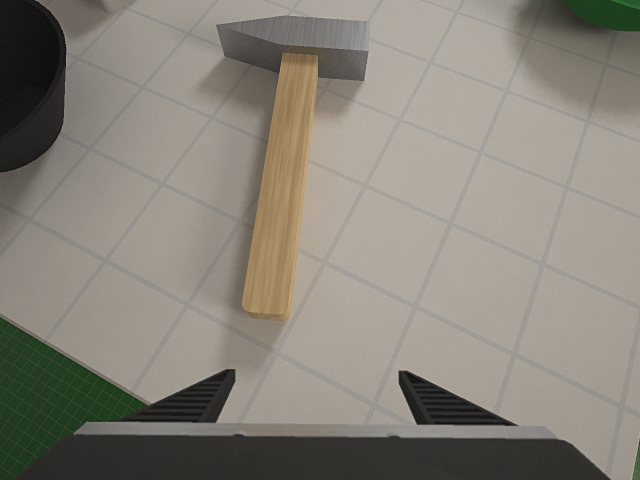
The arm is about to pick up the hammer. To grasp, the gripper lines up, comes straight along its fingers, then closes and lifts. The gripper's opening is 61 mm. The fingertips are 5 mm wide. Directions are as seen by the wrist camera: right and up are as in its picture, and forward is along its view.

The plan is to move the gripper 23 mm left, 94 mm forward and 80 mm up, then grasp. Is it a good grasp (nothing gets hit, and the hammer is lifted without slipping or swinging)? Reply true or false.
false

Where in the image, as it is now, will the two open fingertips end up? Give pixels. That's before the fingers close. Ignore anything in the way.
[231, 192] and [330, 193]

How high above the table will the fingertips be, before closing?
6 mm

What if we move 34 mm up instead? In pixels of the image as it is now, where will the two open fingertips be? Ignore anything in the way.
[235, 284] and [398, 285]
